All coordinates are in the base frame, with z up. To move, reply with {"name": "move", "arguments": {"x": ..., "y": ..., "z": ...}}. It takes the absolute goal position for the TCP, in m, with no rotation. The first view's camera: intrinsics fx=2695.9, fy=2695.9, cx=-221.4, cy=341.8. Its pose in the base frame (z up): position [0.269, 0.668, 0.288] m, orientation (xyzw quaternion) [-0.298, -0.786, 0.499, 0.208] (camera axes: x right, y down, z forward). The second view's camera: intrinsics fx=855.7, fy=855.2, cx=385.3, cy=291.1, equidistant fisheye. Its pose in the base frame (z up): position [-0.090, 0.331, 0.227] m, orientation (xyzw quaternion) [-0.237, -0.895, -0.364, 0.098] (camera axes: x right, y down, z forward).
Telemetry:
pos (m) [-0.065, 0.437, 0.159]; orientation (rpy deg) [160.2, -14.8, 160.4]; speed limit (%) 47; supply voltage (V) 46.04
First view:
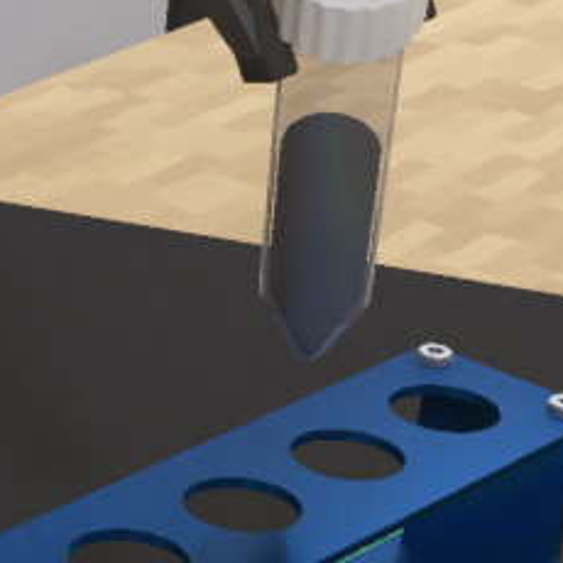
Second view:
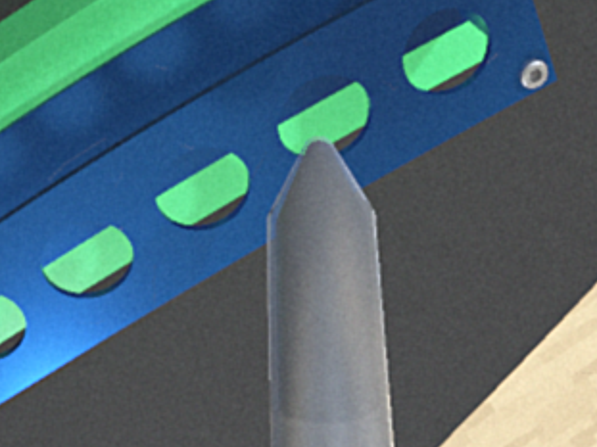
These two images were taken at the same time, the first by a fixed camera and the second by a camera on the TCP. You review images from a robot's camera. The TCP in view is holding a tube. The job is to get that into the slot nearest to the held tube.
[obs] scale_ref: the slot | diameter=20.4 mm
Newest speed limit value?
47%
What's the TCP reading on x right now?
-0.065
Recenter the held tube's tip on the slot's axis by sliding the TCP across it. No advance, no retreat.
{"name": "move", "arguments": {"x": -0.069, "y": 0.445, "z": 0.159}}
